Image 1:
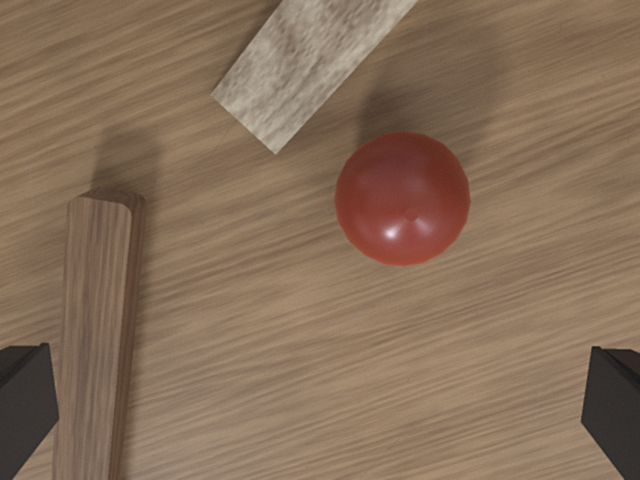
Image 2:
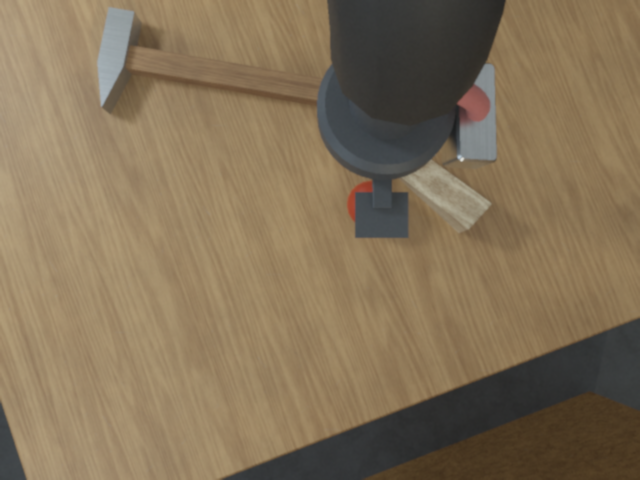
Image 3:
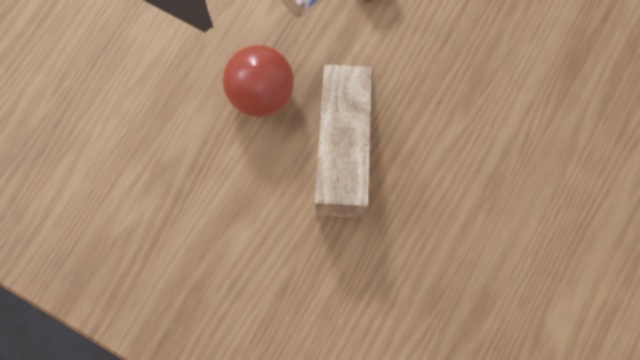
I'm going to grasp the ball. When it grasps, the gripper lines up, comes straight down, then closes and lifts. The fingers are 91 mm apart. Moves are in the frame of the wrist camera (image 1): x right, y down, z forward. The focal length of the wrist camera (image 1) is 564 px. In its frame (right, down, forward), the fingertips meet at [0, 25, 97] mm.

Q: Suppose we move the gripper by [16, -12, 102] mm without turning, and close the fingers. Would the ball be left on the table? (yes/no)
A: yes

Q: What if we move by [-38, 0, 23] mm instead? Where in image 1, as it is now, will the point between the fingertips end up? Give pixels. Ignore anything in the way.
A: [143, 354]

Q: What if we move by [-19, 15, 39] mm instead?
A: [239, 402]

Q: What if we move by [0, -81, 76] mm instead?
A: [320, 56]

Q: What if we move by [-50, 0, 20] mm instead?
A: [78, 357]
